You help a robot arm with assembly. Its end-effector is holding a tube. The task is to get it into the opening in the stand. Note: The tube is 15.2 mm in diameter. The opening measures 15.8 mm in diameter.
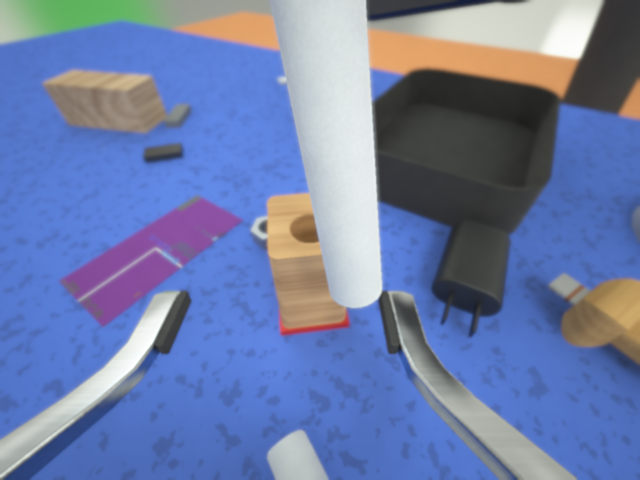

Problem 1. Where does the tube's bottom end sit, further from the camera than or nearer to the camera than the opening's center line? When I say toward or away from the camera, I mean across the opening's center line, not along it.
Nearer
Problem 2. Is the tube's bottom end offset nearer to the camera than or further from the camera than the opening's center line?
Nearer
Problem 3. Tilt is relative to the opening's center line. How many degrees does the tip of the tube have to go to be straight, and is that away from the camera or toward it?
10°, away from the camera
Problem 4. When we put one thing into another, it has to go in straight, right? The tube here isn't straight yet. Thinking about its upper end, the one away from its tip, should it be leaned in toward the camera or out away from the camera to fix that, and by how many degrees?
In toward the camera, 10 degrees.
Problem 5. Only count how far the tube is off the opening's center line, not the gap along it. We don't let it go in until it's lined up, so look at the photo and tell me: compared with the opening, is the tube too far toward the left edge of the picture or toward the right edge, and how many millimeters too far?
Toward the right edge, 15.7 mm
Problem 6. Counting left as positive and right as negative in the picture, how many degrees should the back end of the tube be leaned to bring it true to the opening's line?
-10°
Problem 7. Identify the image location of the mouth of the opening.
[310, 227]
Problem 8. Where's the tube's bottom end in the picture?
[355, 289]
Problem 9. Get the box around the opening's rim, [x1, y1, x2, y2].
[289, 213, 330, 242]
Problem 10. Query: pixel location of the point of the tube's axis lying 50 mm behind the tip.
[331, 109]
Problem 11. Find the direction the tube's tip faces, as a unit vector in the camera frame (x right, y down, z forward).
[0.16, 0.80, 0.58]
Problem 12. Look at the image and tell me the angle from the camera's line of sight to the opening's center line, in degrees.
46 deg
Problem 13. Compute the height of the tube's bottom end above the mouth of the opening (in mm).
6.8 mm
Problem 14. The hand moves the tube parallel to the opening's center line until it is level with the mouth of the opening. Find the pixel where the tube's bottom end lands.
[353, 302]
